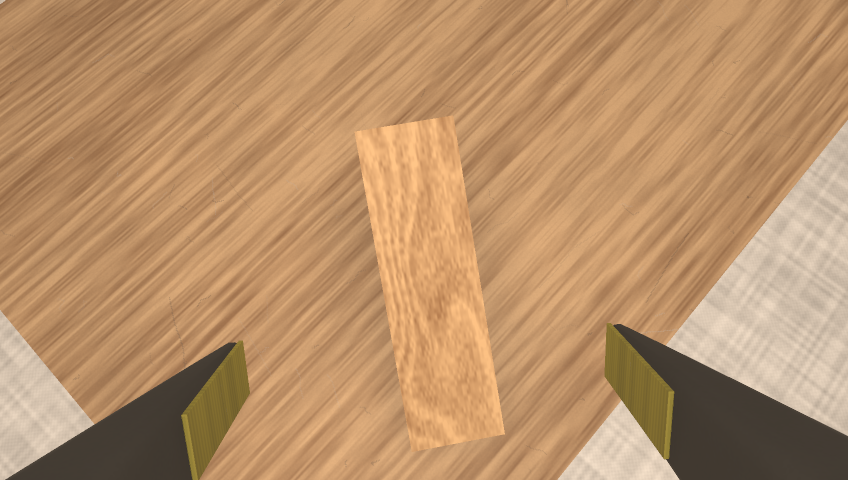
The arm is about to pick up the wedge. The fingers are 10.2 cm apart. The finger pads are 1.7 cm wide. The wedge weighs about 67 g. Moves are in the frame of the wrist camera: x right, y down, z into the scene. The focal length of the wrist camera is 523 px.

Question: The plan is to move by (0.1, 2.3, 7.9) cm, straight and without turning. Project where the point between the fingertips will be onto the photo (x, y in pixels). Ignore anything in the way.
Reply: (426, 370)

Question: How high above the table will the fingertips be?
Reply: -1.2 cm

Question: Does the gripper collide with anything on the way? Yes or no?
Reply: Yes

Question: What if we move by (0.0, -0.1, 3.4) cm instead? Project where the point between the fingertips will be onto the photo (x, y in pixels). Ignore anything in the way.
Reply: (425, 333)

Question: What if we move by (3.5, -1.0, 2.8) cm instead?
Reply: (530, 310)
